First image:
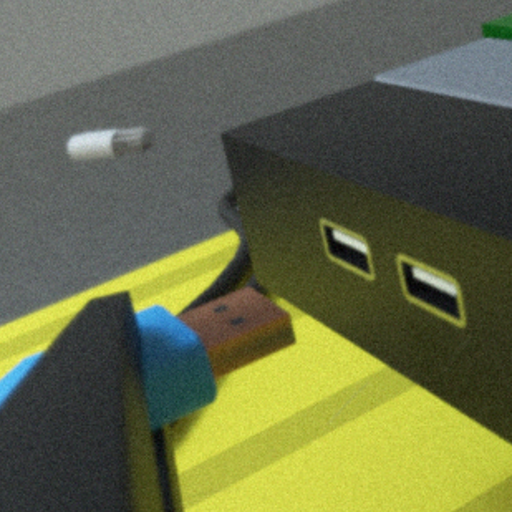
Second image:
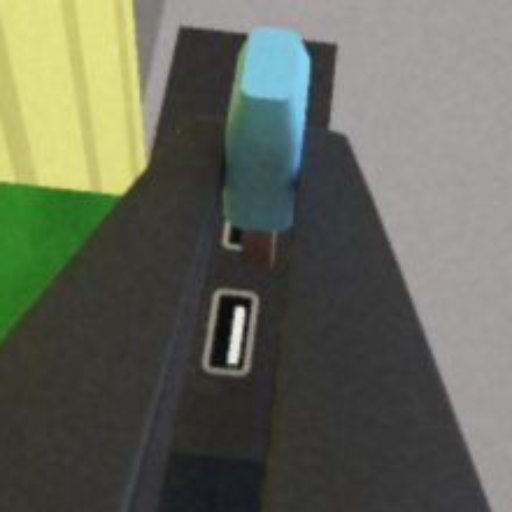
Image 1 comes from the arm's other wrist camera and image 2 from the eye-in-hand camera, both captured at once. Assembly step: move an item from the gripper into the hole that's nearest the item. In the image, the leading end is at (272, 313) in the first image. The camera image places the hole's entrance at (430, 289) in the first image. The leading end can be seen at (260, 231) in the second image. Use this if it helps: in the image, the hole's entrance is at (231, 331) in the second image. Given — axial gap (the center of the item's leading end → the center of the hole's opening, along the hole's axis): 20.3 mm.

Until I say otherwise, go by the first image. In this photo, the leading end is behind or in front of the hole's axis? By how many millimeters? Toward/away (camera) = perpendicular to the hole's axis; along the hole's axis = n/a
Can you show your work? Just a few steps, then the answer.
The first image: leading end at (272, 313), hole at (430, 289)
The second image: leading end at (260, 231), hole at (231, 331)
Let g be the gap along the axis, d the offset away from the first image's camera, and s the offset downward in the first image
s ≈ -5.2 mm
In the first image it looks 19.5 mm out along the axis: 0.89 g + 0.46 d + 0.01 s = 19.5
In the second image it looks 14.1 mm out along the axis: 0.49 g + 0.81 d - 0.33 s = 14.1
Solving: g = 20.5 mm, d = 2.9 mm
Answer: behind, 2.9 mm
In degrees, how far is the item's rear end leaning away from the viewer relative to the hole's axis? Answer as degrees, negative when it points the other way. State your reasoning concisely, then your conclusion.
If it were straight, the item would be seen about 71° from end-on
It's seen about 71° from end-on
Its rear end leans 71 - 71 = 0°
Answer: 0
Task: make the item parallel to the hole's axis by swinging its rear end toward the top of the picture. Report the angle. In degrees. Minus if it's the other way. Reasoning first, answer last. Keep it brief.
Leading end at (272, 313)
10 mm back along its center line: (202, 344)
If it were straight, that would be at (202, 343)
The difference has a component of 0.5 px toward the bottom of the picture
At about 8.08 px/mm, that's 0.5 / 8.08 = 0.1 mm
Its rear end leans asin(0.1 / 10) = 1° that way, so its leading end points toward the top of the picture
Answer: +1
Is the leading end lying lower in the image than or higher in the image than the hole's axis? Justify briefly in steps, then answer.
Leading end at (272, 313), hole at (430, 289)
Gap along the axis ≈ 20.3 mm
Pushed straight in, it lands at (404, 257)
Its miss has a component of 39.1 px toward the top of the picture
Scale that way ≈ 7.55 px/mm
Offset = 39.1 / 7.55 = 5.2 mm
Answer: higher
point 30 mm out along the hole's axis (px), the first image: (227, 378)
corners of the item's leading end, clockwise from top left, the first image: (249, 285), (290, 312), (298, 344), (256, 315)
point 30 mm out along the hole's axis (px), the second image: (236, 220)
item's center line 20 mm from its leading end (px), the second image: (266, 145)
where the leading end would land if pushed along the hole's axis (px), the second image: (255, 304)
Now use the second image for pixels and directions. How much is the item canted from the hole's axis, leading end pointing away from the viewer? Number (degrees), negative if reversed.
0
